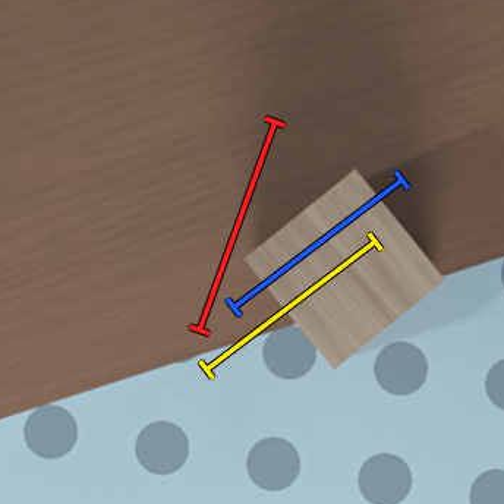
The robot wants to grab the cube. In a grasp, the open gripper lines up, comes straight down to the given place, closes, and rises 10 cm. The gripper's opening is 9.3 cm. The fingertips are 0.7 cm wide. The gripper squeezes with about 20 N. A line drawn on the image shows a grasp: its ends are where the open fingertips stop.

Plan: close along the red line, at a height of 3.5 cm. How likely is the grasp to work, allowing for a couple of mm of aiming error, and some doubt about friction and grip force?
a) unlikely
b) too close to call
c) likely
a
